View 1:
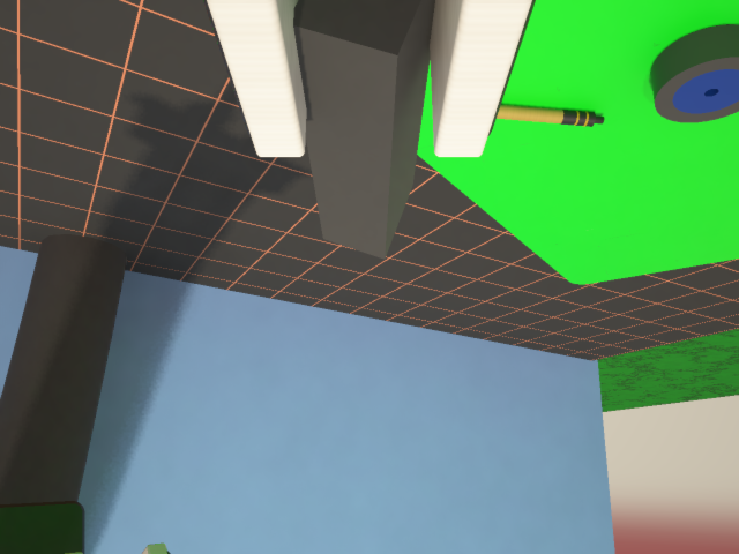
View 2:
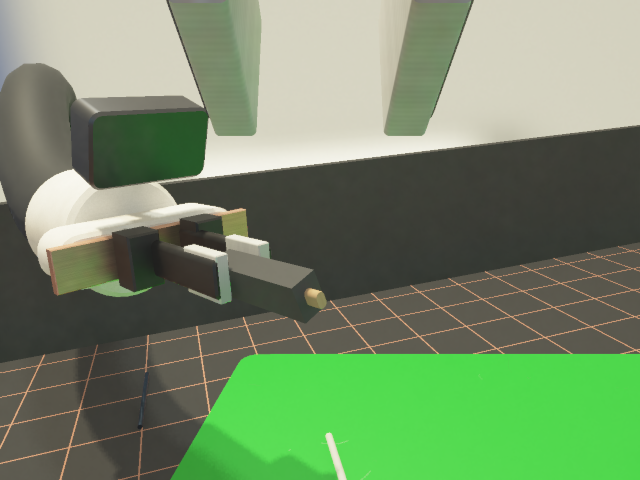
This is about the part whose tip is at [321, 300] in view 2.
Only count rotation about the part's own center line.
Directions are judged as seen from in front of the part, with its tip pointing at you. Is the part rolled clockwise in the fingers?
No

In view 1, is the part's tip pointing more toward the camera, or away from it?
Away

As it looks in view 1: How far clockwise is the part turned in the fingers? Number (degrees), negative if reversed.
20
